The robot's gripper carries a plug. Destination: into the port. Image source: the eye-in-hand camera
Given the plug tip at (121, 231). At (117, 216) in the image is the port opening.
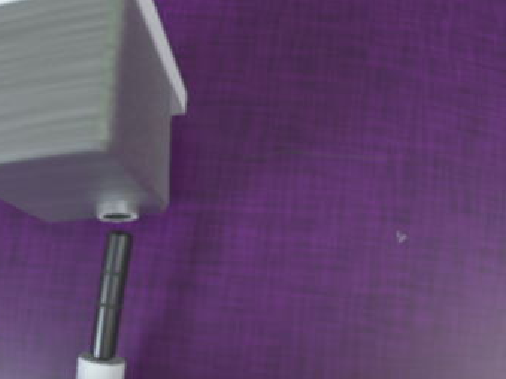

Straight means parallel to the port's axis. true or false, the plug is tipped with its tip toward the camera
true
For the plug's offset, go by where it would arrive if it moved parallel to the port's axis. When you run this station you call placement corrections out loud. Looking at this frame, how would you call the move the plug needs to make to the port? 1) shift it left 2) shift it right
1
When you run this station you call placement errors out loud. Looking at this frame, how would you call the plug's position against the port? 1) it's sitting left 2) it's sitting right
2
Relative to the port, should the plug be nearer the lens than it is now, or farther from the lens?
Nearer
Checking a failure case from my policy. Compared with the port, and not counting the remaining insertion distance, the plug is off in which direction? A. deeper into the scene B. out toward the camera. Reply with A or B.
A
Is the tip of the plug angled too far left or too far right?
Too far right
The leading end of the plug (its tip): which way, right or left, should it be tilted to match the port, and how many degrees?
Left, 9.3°
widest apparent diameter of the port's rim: 30 px
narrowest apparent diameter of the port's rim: 7 px
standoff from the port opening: 3 mm
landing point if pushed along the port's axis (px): (121, 220)
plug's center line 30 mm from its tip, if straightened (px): (122, 363)
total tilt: 16.2°
